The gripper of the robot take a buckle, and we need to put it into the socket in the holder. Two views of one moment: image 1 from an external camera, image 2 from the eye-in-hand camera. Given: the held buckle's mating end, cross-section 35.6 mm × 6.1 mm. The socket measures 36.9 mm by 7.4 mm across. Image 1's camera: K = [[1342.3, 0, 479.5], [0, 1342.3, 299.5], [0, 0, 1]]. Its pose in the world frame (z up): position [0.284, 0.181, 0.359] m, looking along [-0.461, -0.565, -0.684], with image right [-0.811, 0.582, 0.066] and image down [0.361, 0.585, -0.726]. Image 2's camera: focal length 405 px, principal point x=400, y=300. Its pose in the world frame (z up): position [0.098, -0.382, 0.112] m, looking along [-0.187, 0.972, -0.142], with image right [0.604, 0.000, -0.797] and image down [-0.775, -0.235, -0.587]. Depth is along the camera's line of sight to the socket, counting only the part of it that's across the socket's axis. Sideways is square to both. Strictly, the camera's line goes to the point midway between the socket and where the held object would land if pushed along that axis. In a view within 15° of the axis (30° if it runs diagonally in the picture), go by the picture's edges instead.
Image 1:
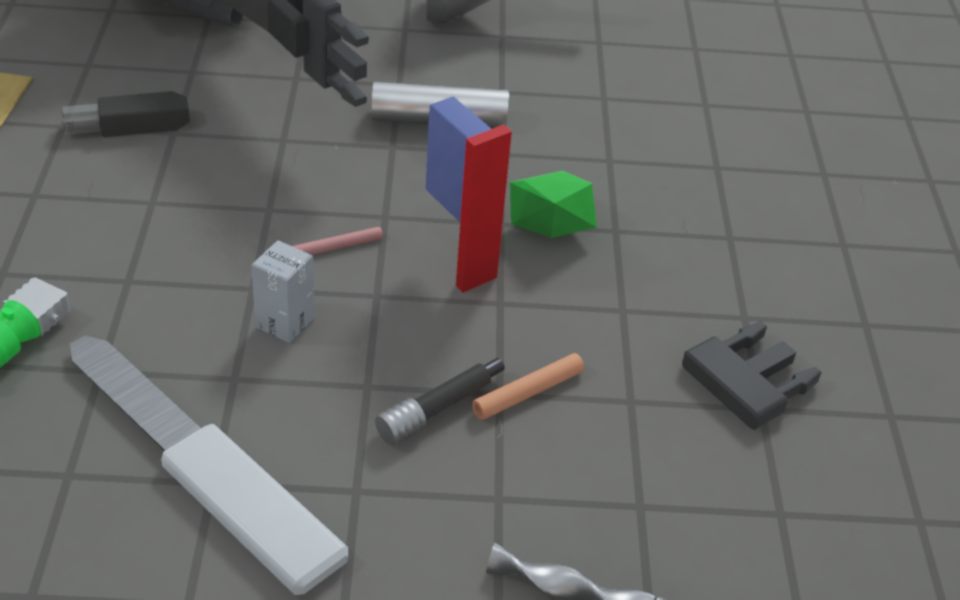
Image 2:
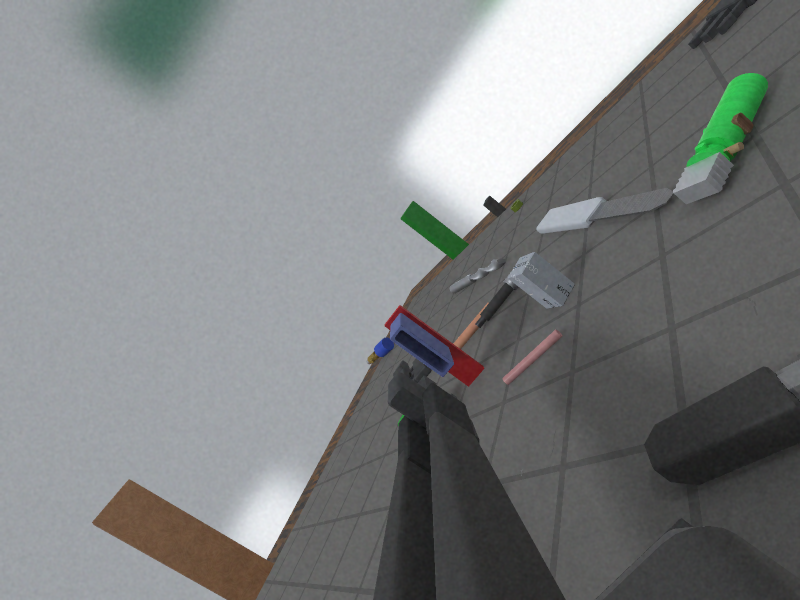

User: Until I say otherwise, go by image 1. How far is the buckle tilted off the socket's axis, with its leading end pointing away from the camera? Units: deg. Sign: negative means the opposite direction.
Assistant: +2
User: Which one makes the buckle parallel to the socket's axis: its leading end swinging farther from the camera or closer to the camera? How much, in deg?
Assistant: closer, 2°
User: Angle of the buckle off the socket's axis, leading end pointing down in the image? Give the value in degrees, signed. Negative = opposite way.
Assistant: -2
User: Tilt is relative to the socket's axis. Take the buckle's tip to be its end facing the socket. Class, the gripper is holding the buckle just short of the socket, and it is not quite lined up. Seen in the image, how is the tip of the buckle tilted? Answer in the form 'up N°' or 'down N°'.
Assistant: up 2°
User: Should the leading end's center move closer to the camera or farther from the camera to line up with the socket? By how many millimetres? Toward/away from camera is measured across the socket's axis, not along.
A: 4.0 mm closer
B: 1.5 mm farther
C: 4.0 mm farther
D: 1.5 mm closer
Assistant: C
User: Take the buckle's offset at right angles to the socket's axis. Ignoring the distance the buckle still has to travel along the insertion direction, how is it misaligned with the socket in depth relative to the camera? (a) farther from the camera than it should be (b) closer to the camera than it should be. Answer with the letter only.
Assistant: b
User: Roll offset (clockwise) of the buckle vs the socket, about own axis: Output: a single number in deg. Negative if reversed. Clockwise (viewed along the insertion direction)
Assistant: -1
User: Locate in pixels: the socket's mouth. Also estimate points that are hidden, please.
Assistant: x=439, y=143
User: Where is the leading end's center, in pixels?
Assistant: x=361, y=72
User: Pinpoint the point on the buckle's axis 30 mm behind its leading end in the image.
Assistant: x=320, y=37
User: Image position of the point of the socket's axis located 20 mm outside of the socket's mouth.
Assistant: x=410, y=117
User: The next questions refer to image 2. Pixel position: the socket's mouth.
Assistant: x=422, y=351
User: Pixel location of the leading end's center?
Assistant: x=426, y=383
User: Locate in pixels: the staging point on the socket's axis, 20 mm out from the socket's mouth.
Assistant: x=424, y=364
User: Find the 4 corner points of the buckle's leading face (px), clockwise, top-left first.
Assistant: x=402, y=359, x=457, y=397, x=449, y=406, x=394, y=369
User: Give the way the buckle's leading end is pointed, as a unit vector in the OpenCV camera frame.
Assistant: [-0.02, -0.20, 0.98]
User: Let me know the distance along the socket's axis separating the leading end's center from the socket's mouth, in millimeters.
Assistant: 52.0 mm
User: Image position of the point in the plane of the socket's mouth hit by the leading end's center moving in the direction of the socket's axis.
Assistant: x=420, y=345
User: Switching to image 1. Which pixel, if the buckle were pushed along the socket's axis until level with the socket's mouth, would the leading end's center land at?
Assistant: x=433, y=139
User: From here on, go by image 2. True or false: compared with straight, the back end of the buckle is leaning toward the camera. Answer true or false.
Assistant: true
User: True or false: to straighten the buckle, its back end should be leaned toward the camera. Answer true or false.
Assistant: false
